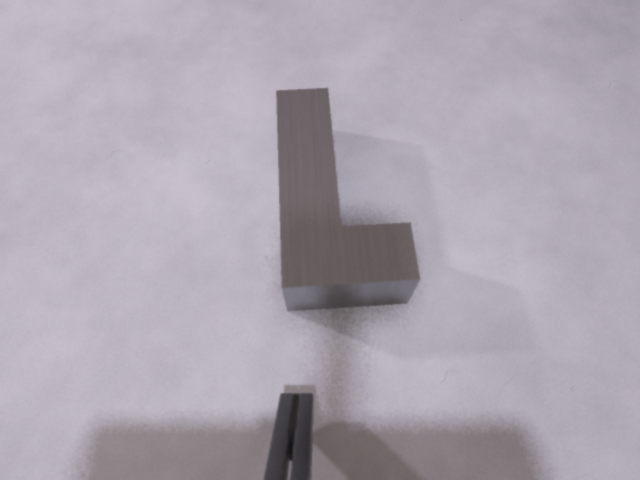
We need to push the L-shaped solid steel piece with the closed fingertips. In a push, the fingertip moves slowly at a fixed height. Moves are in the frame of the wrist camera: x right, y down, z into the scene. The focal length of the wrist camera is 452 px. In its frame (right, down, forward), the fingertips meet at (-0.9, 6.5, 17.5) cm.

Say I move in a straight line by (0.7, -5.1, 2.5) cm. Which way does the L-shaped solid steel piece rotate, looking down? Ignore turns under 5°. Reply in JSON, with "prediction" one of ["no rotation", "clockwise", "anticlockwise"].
{"prediction": "no rotation"}

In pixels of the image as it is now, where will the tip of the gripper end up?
(316, 272)
